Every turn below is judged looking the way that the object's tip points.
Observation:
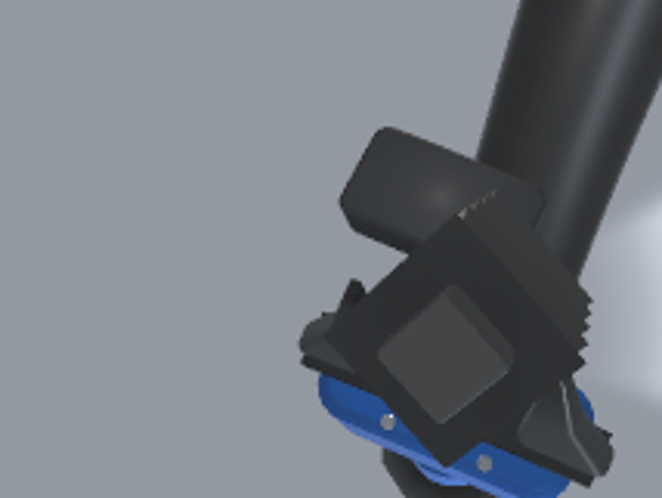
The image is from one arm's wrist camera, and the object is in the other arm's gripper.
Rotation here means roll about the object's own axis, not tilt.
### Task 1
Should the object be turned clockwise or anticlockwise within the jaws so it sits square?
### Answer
clockwise
